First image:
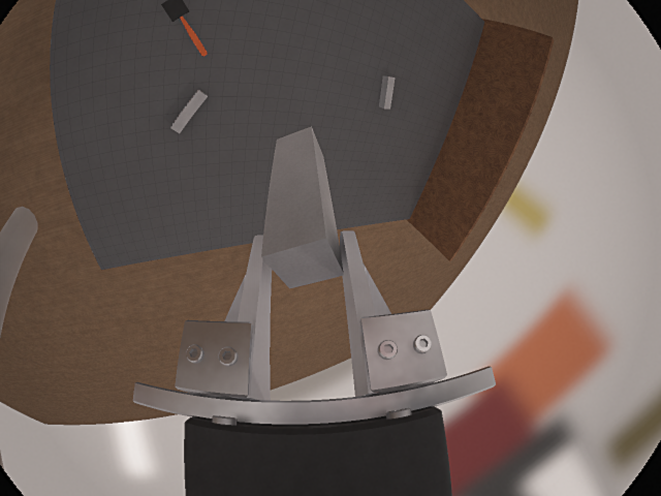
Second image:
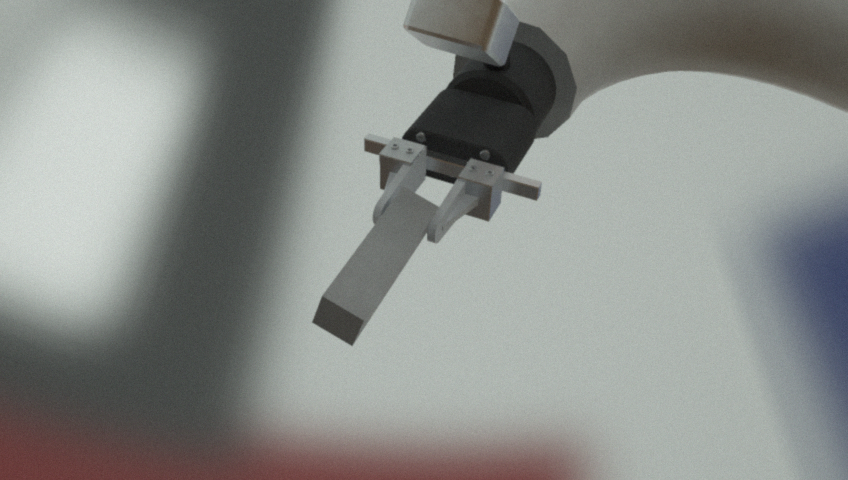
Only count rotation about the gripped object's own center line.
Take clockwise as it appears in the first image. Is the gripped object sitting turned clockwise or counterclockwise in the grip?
Counterclockwise
